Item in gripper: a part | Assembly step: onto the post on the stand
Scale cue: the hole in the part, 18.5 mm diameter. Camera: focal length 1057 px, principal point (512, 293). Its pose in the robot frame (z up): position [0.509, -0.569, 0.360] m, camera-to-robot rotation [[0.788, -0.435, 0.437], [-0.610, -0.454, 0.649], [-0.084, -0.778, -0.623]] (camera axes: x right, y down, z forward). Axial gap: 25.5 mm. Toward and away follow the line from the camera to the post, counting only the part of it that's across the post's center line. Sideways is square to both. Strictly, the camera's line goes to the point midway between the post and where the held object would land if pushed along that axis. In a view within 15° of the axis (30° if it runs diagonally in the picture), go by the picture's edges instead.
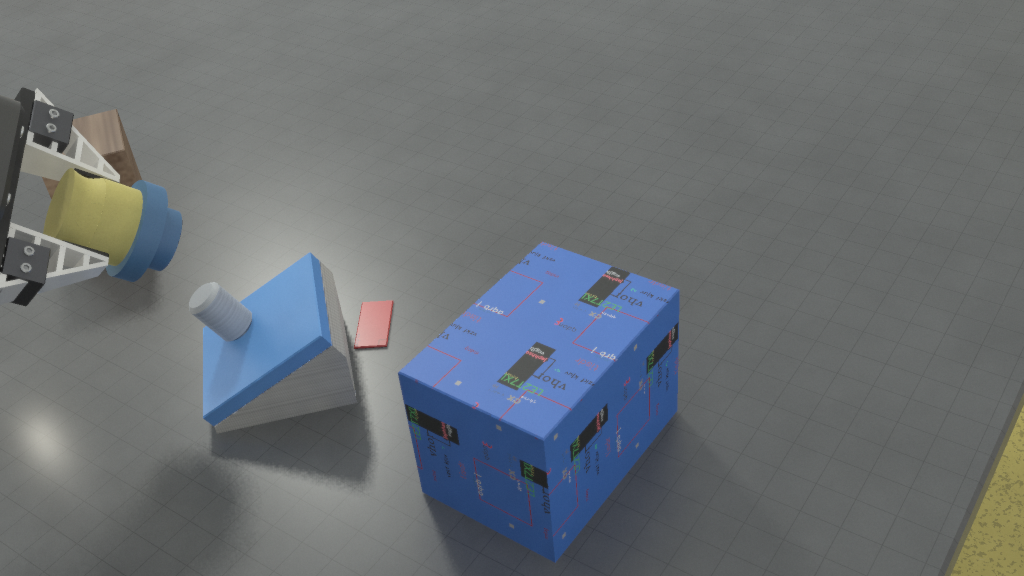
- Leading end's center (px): (168, 241)
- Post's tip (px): (200, 295)
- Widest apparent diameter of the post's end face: 31 px
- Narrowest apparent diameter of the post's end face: 14 px
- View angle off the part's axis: 72.5 degrees
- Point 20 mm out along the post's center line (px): (169, 269)
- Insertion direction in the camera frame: [0.53, 0.59, 0.61]
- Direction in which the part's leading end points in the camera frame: [0.77, 0.27, 0.58]
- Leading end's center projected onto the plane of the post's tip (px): (208, 274)
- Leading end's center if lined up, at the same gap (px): (160, 262)
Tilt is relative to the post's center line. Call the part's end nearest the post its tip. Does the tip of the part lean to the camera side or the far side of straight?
It leans to the camera side, by 3.9°.
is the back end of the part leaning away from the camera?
yes
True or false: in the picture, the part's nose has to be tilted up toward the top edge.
False
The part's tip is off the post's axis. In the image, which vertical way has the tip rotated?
Up
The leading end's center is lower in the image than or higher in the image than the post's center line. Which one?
Higher
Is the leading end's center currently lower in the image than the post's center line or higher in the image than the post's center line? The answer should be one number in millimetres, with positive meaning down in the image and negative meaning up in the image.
-9.6
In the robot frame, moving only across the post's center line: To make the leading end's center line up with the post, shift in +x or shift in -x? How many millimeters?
8.8 mm -x
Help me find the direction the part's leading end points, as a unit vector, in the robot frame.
[0.74, -0.21, -0.63]
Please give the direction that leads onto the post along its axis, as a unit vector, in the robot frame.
[0.43, -0.20, -0.88]
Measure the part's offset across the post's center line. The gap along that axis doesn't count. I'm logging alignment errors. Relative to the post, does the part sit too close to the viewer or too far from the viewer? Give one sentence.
It sits too far from the viewer.
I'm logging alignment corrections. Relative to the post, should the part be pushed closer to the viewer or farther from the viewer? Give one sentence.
It should be pushed closer to the viewer.
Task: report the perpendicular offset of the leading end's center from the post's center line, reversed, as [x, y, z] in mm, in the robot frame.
[-8.8, -9.7, -2.1]
